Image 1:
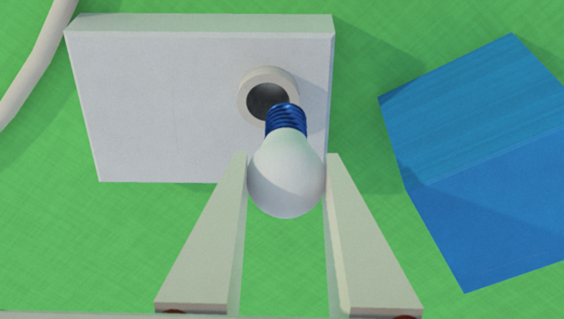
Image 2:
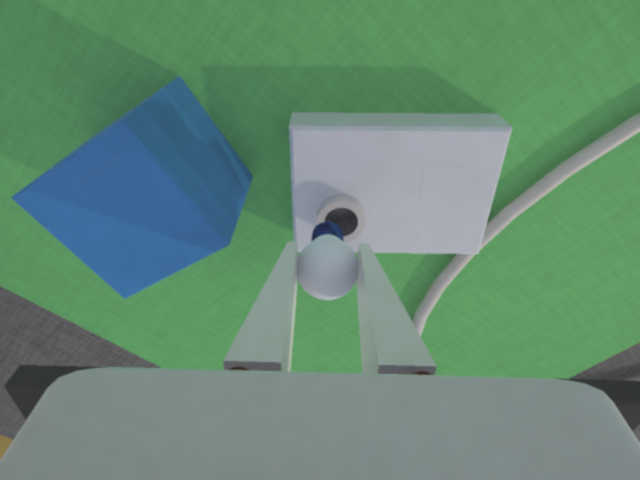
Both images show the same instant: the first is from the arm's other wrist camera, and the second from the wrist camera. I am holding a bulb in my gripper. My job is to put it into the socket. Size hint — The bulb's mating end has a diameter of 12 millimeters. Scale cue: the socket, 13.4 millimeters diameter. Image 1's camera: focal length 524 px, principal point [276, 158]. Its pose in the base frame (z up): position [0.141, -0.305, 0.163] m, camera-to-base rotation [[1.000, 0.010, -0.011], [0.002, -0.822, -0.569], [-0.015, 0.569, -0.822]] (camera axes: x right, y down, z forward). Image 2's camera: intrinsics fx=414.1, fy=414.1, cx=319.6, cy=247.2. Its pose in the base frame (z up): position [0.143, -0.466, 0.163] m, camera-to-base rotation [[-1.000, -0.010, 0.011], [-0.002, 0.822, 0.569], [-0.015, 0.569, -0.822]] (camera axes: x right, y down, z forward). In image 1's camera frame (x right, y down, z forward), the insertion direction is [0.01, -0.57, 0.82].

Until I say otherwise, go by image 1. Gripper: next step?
Swing the bulb's tail end 7° toward the camera, pivoting on its leading end. Shift the bulb 5 mm left. Then push it straight in.
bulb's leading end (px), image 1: [285, 117]
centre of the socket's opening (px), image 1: [267, 102]
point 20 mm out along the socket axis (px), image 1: [265, 137]
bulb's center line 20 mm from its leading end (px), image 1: [285, 165]
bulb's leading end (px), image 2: [327, 235]
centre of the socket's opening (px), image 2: [341, 222]
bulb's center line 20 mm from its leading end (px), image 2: [327, 261]
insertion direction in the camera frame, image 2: [0.01, -0.57, 0.82]
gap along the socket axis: 9 mm
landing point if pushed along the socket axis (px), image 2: [327, 222]
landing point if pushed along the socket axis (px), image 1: [285, 102]
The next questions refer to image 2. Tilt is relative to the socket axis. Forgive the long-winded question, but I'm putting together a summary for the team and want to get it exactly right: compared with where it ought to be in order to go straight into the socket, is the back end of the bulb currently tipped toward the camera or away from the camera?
Toward
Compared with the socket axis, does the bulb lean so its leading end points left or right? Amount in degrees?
0°
